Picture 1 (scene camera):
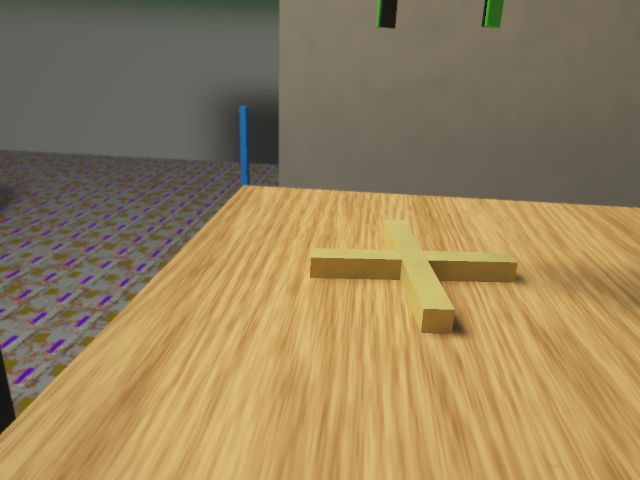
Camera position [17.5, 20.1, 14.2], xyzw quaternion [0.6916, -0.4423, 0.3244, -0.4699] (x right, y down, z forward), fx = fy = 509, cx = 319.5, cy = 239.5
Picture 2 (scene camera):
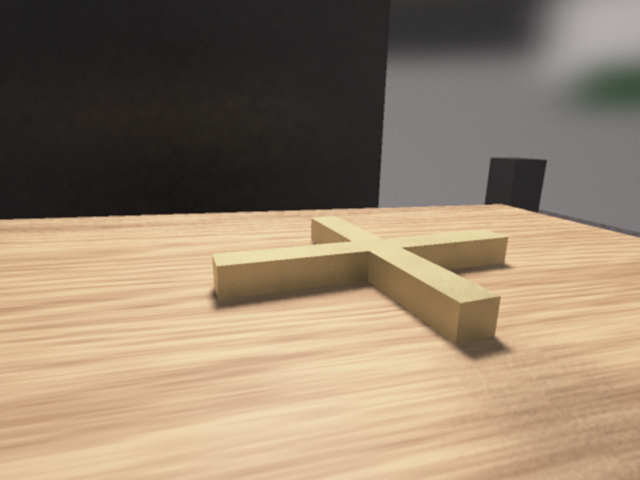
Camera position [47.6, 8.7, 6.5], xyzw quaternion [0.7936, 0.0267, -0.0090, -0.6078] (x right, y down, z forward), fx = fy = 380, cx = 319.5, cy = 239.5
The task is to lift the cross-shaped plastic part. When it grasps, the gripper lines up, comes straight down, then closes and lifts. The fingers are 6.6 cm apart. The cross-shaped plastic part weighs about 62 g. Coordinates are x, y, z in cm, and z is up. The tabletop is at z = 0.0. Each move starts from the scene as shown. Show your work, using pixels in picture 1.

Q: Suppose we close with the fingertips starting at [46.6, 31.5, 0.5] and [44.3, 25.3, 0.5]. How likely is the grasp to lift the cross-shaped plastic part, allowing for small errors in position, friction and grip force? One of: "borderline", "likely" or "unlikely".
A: Open fingertips: [330, 270] and [413, 304]
Their height above the table: 0.5 cm
Way in: a finger hits the cross-shaped plastic part at [423, 287].
Answer: unlikely

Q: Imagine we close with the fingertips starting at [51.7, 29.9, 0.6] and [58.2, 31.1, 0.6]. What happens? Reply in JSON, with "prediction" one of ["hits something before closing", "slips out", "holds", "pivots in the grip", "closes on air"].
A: Open fingertips: [376, 247] and [386, 221]
Their height above the table: 0.6 cm
Way in: clear.
The fingers overlap it by 0.8 cm from their tips.
They meet a corner or a slope.
That's too steep for friction to hold.
Answer: {"prediction": "slips out"}

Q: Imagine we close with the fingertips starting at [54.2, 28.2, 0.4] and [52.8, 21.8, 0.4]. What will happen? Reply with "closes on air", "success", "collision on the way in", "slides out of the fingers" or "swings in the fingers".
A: Open fingertips: [407, 244] and [491, 265]
Their height above the table: 0.4 cm
Way in: a finger hits the cross-shaped plastic part at [403, 233].
Answer: collision on the way in

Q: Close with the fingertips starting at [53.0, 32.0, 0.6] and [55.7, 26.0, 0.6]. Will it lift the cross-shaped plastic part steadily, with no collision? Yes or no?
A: Open fingertips: [355, 238] and [439, 240]
Their height above the table: 0.6 cm
Way in: clear.
The fingers overlap it by 0.9 cm from their tips.
Width at the pads: 1.6 cm
Once gripped, the pads press on it head-on.
Weight: about 62 g
Center of mass: [411, 265], 5.4 cm horizontally from the middle of where it's gripped
The pads can hold that.
Answer: Yes
